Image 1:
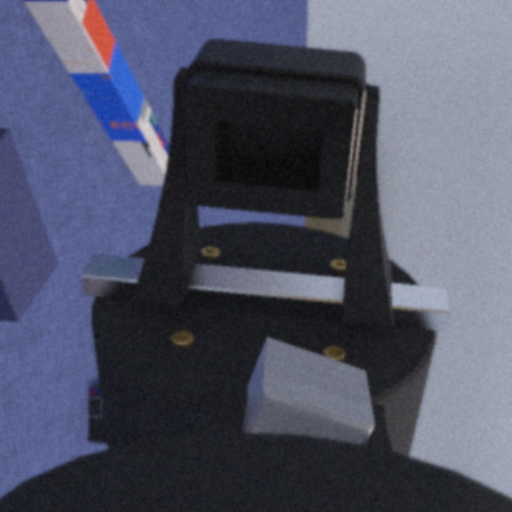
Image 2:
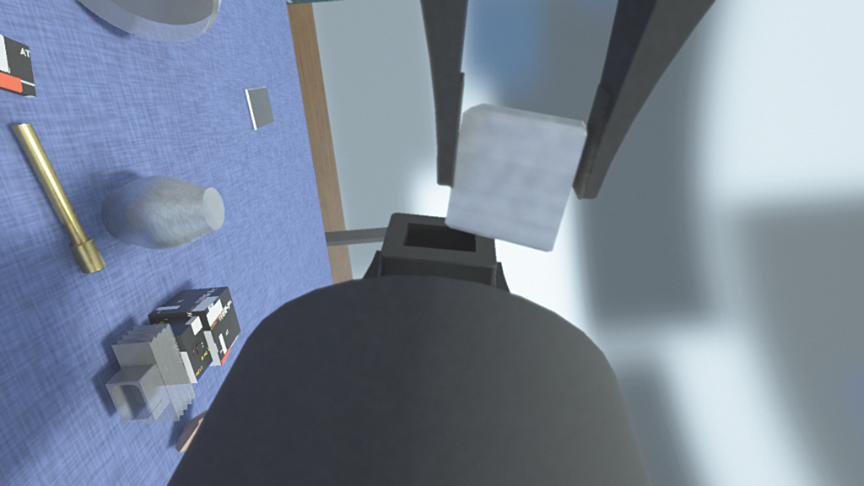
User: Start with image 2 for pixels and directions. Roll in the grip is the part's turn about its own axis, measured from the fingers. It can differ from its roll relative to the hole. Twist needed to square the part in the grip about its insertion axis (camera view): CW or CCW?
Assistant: CCW

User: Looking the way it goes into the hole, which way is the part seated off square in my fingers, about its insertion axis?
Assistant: Clockwise

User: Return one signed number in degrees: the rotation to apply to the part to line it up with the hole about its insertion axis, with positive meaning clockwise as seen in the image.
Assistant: -16

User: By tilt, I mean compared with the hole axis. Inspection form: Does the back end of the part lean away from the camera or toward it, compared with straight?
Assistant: The back end leans 10° away from the camera.

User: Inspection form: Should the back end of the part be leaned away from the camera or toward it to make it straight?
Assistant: The back end should be leaned 10° toward the camera.

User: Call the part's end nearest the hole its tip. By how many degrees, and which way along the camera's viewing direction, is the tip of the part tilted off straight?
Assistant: 10° toward the camera

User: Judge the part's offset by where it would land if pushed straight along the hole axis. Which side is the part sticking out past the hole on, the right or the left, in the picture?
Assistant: right

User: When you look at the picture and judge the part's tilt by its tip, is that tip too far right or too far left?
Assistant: The tip is too far left.

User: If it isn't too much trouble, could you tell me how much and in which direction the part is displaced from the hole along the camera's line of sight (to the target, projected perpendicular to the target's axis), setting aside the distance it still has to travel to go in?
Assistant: 31.6 mm toward the camera

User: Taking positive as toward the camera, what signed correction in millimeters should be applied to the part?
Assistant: -31.6 mm
